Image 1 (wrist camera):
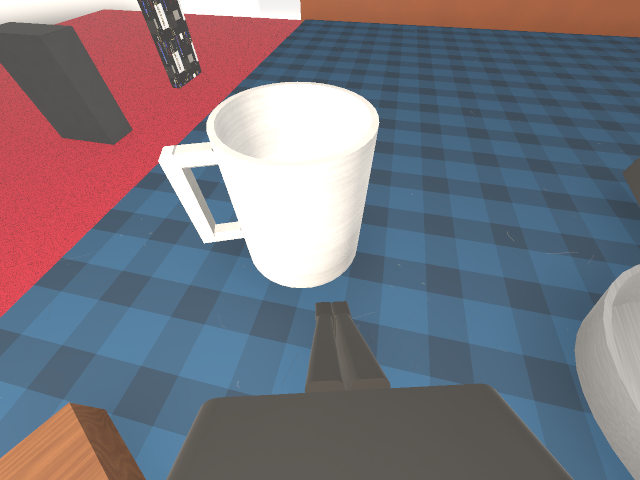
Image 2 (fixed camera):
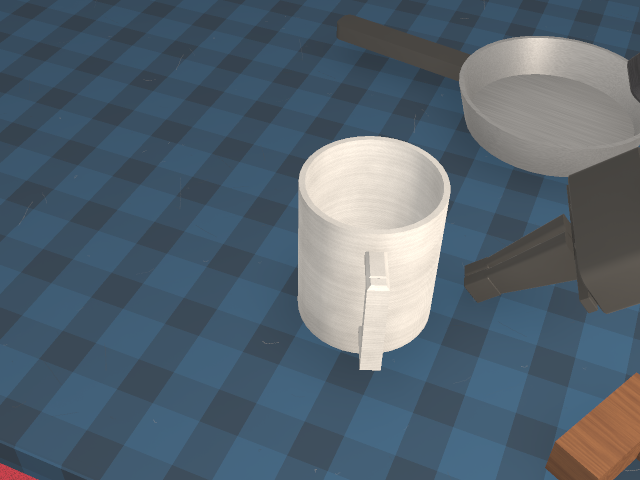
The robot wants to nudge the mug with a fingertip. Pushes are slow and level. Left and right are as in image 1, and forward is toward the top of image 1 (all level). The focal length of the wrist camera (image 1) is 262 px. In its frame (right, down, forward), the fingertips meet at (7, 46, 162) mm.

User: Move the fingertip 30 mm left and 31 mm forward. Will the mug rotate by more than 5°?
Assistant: Yes.

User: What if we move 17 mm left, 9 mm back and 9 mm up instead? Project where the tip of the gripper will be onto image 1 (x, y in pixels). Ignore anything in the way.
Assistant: (302, 323)
